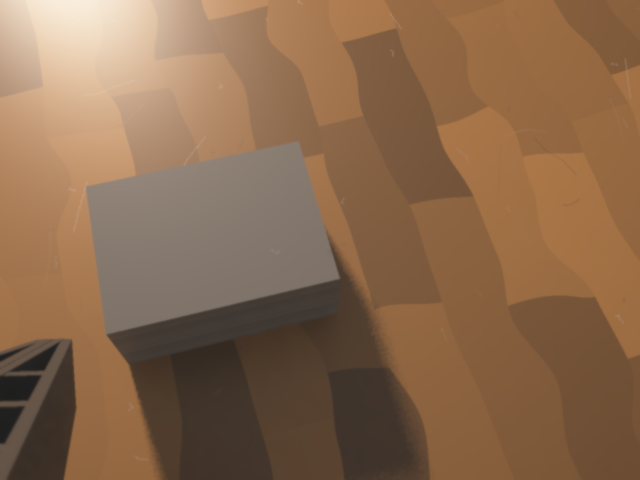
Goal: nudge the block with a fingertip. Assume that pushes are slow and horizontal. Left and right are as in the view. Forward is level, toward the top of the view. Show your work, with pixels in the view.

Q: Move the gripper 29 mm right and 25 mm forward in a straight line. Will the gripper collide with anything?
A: Path of the gripper's tip: (56, 374) to (204, 264)
Height above the table: 48 mm to 48 mm
Nothing is in the way.
Answer: No.
